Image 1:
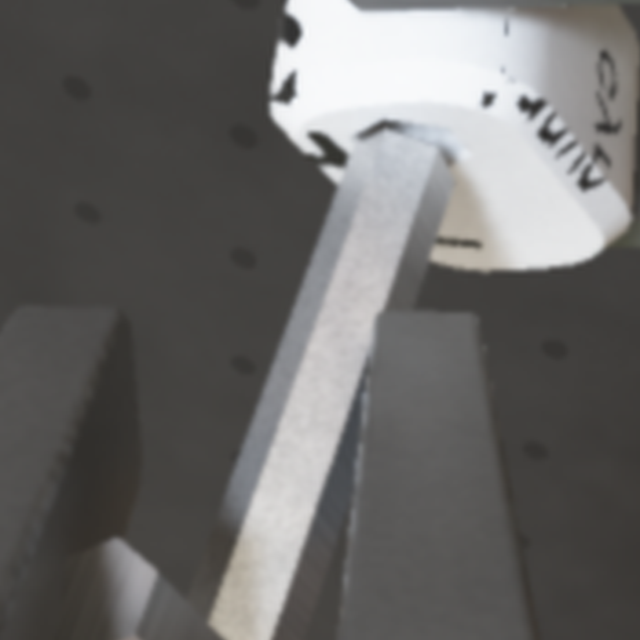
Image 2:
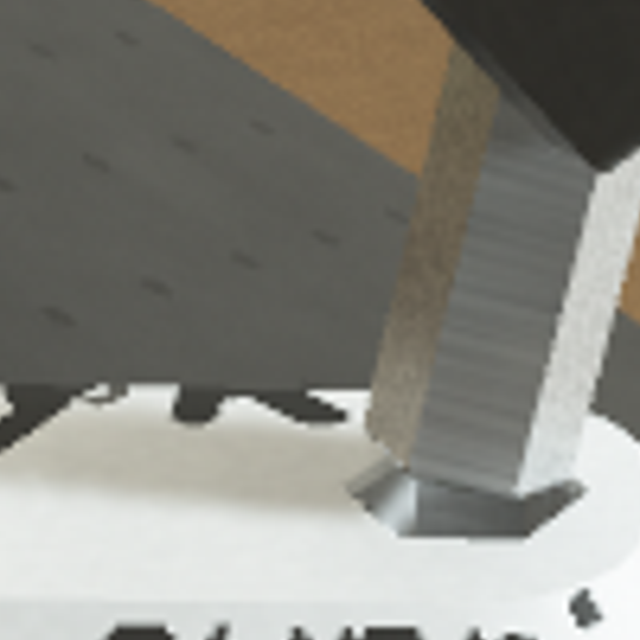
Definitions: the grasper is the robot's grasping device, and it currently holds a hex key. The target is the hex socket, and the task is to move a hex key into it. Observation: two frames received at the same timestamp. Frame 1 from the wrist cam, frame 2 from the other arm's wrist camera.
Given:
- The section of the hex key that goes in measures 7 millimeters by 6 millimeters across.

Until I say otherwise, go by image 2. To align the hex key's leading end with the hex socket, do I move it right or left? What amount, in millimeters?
0 mm
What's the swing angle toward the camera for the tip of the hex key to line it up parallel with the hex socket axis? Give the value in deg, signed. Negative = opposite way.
-5
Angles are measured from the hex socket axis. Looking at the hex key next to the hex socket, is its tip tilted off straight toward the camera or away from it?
Its tip is tilted off toward the camera.
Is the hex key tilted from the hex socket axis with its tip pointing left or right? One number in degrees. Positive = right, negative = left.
-14
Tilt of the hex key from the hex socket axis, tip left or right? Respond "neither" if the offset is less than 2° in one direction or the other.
Left
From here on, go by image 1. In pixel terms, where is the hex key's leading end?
(406, 158)
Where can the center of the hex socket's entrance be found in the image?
(410, 146)
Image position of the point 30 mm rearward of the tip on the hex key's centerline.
(267, 557)
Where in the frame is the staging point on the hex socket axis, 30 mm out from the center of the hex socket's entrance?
(369, 587)
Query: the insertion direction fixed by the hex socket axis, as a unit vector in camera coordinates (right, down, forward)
[0.04, -0.96, 0.29]
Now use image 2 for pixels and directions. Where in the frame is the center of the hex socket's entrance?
(465, 489)
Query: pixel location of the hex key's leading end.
(464, 462)
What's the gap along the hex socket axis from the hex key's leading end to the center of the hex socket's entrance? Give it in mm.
1 mm
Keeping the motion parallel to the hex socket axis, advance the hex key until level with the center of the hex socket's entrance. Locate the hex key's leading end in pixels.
(465, 486)
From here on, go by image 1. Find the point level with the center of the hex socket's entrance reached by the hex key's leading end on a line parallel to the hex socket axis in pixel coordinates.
(407, 147)
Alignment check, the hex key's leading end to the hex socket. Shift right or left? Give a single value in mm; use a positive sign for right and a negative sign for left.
0
